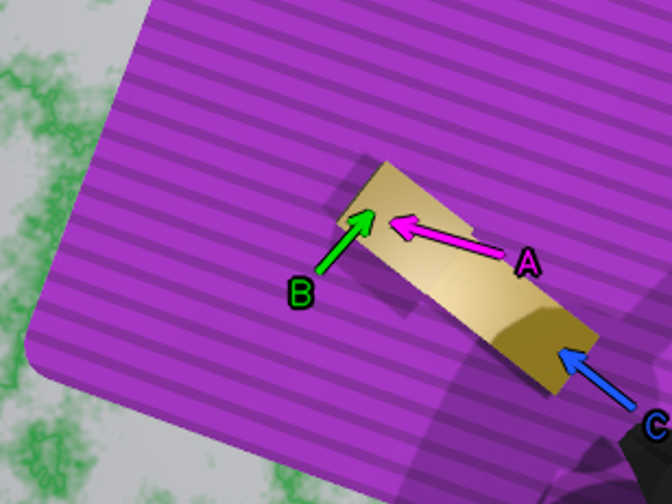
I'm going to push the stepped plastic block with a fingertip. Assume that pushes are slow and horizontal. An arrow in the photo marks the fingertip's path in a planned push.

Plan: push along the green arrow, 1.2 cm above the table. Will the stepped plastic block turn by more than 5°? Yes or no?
Yes
